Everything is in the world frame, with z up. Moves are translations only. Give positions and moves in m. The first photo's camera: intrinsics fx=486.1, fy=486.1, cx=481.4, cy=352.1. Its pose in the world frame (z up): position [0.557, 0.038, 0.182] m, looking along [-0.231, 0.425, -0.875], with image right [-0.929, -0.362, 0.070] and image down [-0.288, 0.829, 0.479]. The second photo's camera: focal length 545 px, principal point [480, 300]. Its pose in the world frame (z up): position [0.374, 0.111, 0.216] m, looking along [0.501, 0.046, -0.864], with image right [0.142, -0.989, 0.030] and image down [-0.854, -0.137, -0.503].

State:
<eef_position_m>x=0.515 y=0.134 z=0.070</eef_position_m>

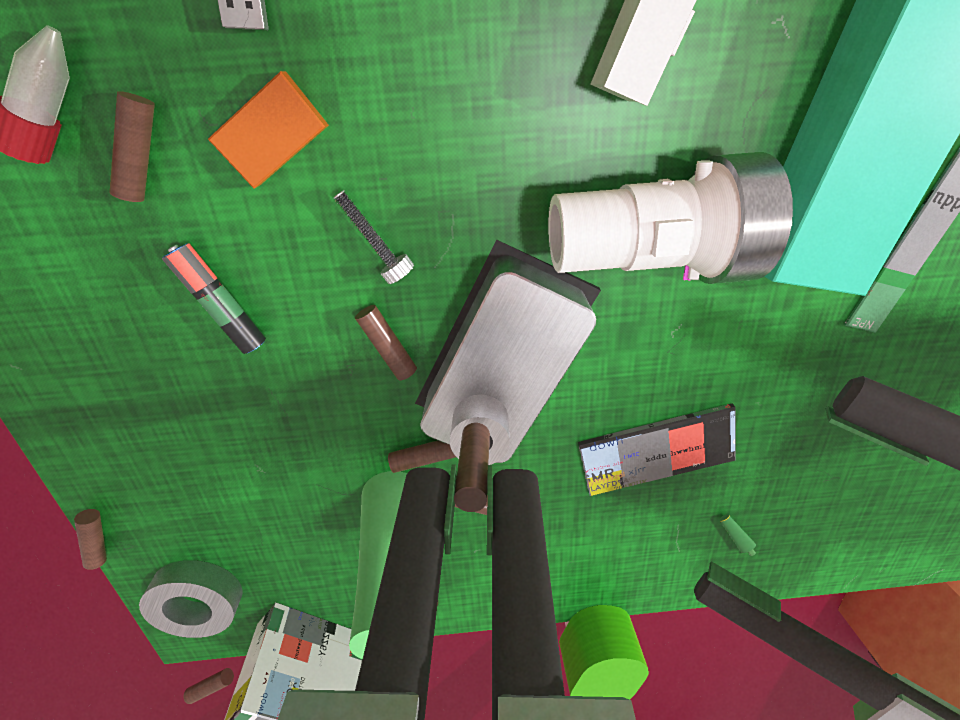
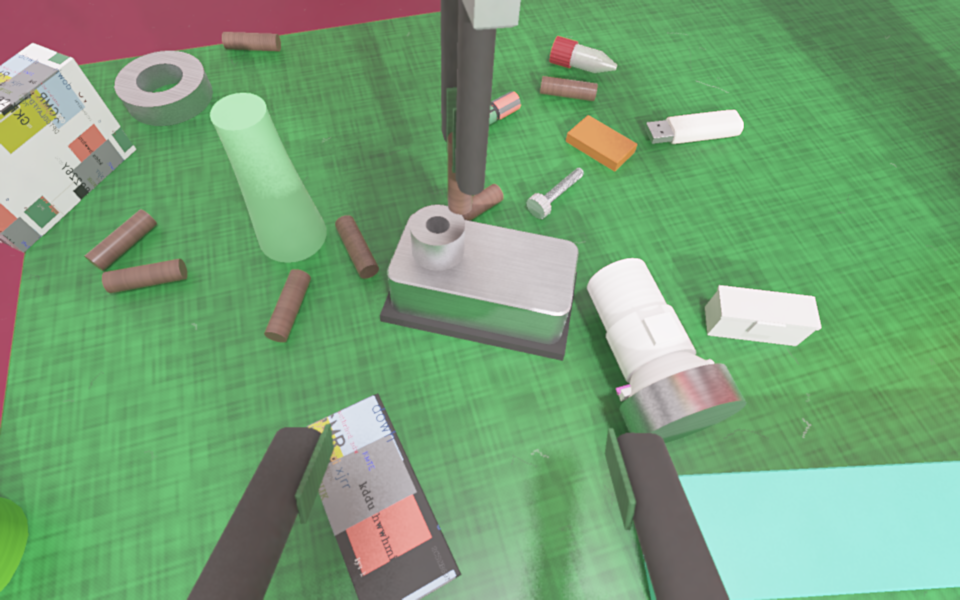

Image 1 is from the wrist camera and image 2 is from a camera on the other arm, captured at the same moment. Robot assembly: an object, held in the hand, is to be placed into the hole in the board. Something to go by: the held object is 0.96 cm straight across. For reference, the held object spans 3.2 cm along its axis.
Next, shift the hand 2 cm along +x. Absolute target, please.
x=0.535 y=0.134 z=0.070
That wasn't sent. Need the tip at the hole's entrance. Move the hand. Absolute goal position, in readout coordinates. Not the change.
x=0.510 y=0.142 z=0.063
